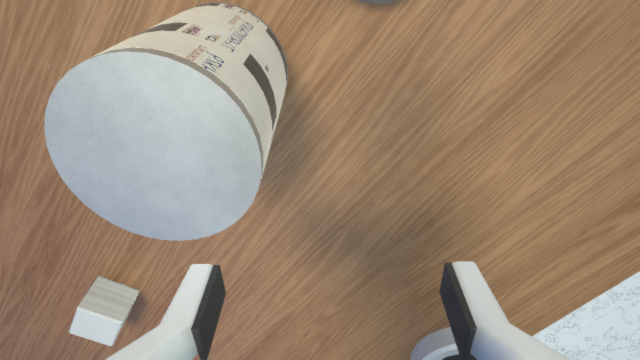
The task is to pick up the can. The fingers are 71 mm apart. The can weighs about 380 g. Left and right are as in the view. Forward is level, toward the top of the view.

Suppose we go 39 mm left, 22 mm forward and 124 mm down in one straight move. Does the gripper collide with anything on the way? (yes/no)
yes
